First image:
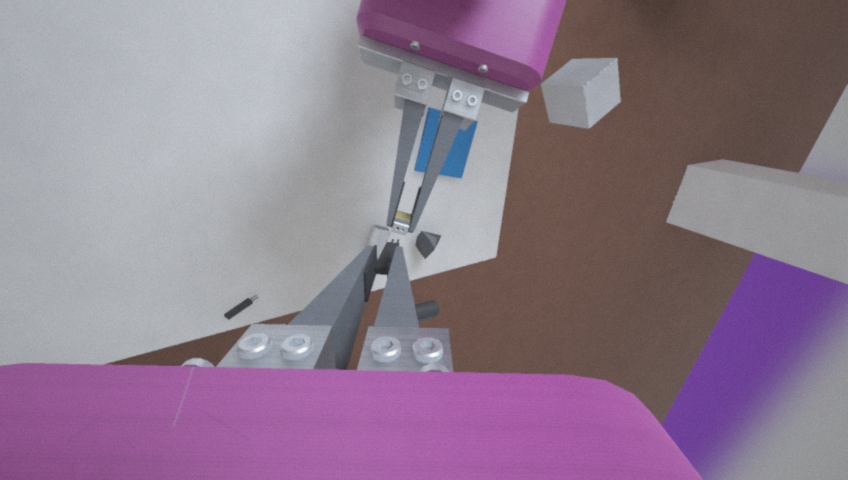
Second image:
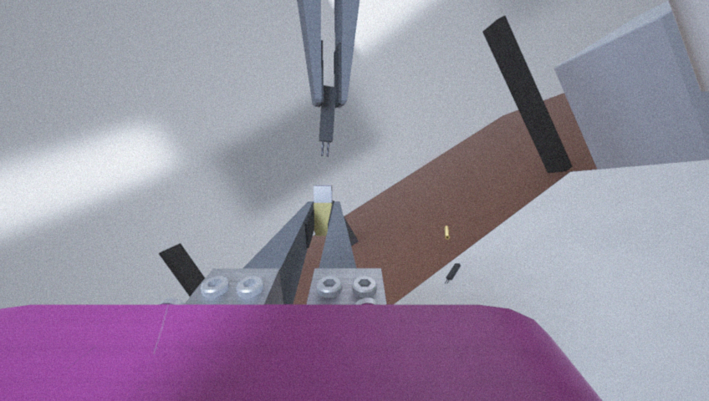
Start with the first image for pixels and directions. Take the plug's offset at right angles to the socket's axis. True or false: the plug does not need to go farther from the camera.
True
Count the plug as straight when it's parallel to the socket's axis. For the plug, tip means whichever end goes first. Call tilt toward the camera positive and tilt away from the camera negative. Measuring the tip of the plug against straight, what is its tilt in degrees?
+4°
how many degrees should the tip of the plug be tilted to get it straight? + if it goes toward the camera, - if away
-4°
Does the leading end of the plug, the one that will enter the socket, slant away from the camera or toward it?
toward
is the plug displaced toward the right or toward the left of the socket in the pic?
toward the left
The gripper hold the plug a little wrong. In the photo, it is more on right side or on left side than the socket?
Left side
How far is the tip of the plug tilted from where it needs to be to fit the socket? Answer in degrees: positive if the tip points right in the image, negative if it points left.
+4°
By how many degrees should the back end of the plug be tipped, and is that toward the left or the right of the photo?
4°, toward the right.
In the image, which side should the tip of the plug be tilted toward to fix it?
Left
